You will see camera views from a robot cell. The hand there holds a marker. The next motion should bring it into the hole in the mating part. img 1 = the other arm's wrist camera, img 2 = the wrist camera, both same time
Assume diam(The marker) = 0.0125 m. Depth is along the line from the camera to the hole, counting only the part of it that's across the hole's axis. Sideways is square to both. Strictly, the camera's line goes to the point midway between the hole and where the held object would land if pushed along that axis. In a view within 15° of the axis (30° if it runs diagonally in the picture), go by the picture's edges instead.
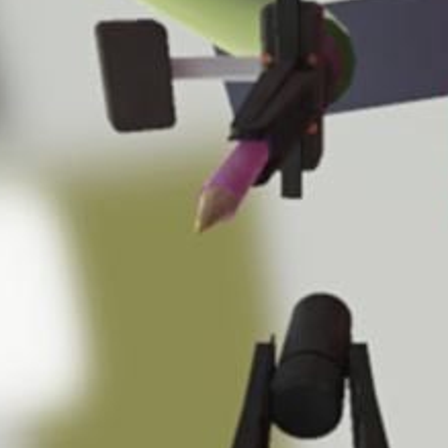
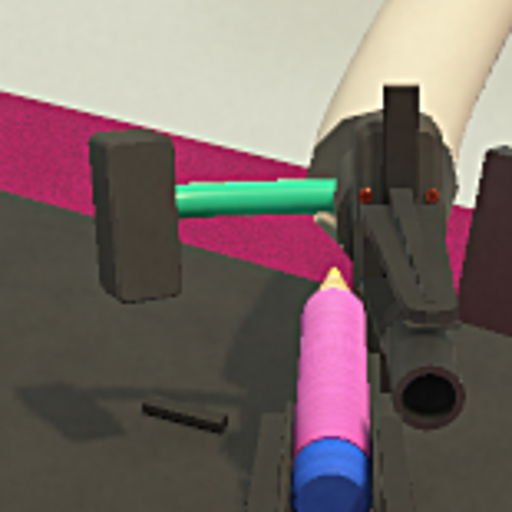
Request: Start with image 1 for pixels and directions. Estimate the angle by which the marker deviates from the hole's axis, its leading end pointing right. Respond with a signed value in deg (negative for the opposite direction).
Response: 0
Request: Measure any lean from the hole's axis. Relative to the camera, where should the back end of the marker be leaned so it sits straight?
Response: Away from the camera
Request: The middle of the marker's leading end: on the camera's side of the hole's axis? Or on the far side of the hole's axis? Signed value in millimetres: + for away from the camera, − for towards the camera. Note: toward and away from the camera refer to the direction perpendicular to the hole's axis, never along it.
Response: -8
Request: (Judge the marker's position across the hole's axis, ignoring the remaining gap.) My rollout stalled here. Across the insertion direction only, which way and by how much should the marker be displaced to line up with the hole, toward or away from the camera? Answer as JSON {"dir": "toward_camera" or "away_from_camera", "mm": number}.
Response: {"dir": "away_from_camera", "mm": 8}
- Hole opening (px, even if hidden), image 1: [321, 320]
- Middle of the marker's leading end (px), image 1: [197, 232]
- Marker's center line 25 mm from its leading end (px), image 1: [217, 203]
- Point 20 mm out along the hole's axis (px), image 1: [327, 291]
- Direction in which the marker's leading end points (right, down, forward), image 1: [-0.10, 0.51, -0.86]
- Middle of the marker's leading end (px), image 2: [334, 270]
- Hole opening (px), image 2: [428, 398]
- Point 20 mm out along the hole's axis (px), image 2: [437, 439]
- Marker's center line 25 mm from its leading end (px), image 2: [333, 316]
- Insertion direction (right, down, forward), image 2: [-0.03, -0.46, 0.89]
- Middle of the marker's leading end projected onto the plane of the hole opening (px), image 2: [333, 261]
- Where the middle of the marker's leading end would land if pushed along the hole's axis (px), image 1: [192, 239]
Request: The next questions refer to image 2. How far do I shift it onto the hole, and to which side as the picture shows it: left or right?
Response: 17 mm to the right
